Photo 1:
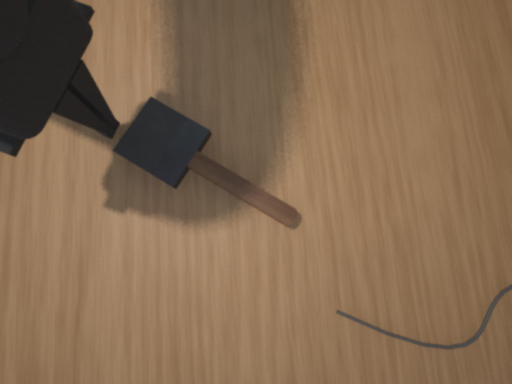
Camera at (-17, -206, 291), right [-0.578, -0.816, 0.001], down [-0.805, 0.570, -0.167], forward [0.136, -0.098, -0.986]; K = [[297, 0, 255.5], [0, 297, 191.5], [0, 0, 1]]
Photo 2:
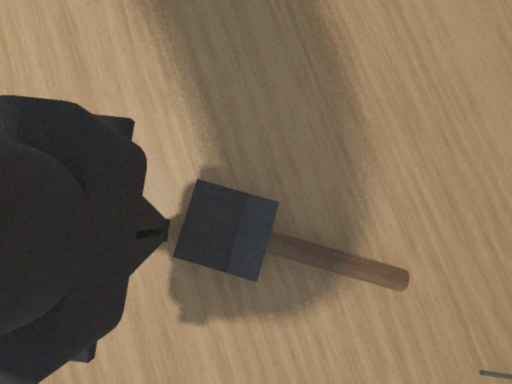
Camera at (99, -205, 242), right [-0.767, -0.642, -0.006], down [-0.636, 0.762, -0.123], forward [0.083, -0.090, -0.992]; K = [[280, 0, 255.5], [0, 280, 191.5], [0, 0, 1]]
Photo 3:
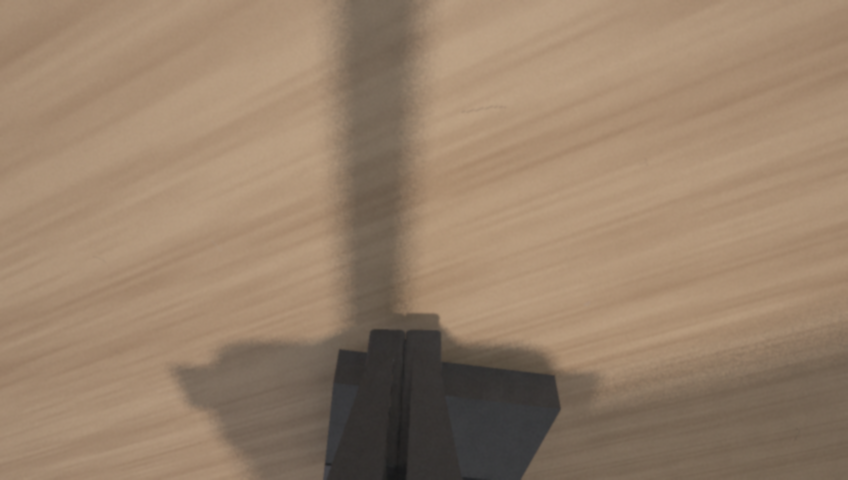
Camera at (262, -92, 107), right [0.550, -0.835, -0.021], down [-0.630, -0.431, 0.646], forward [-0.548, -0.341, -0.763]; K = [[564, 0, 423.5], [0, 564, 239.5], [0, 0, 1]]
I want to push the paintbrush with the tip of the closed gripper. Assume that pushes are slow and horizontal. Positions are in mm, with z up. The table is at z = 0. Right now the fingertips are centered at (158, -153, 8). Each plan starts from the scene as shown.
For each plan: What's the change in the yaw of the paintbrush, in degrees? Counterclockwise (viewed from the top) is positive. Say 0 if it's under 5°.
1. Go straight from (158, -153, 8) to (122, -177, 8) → 0
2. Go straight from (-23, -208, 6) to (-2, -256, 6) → 14
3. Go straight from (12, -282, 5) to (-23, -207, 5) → -24
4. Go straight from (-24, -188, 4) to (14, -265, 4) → 22
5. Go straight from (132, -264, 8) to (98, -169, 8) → 33
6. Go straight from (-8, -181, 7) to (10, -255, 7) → 17
